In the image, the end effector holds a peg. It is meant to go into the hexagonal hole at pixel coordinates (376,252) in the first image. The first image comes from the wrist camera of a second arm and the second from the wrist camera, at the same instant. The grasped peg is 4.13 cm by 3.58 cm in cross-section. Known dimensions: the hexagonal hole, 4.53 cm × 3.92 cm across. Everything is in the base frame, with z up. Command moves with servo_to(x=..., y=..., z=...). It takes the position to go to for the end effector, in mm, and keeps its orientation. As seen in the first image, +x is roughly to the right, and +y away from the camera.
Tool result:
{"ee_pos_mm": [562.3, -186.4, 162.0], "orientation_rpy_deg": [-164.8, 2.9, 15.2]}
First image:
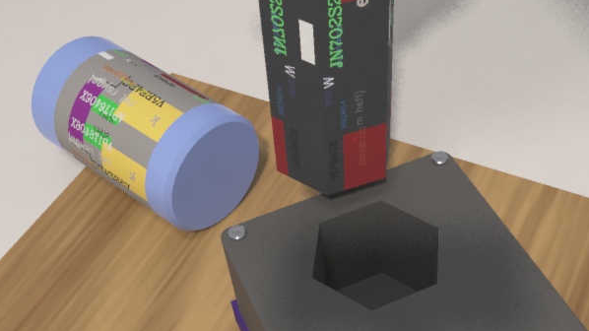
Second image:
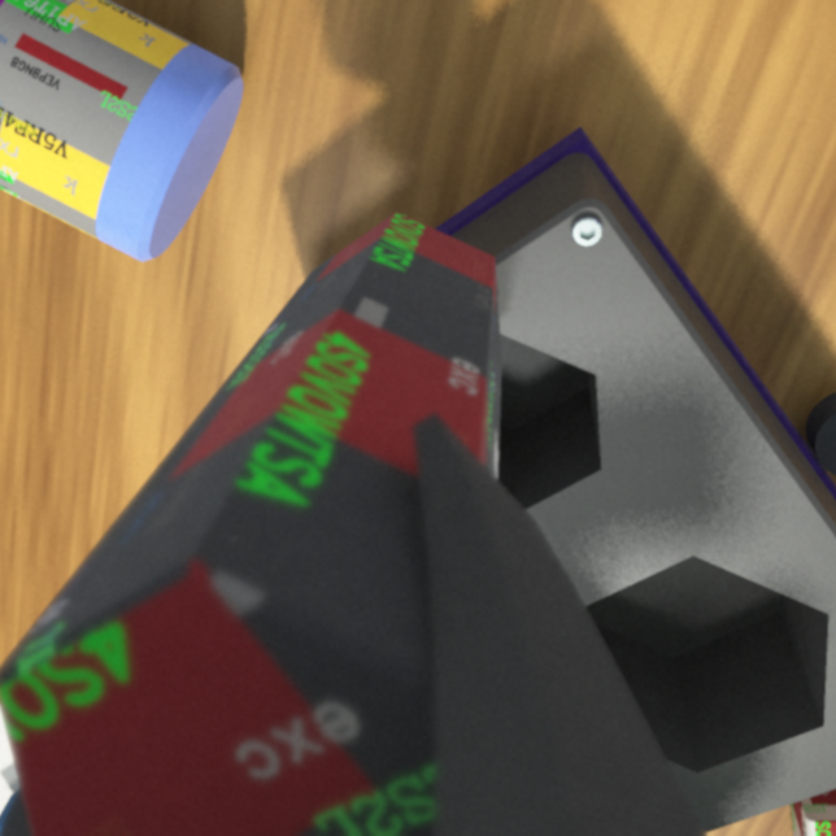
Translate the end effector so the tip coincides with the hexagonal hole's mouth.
servo_to(x=570.5, y=-221.5, z=151.4)
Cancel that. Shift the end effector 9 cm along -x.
servo_to(x=472.3, y=-186.4, z=162.0)
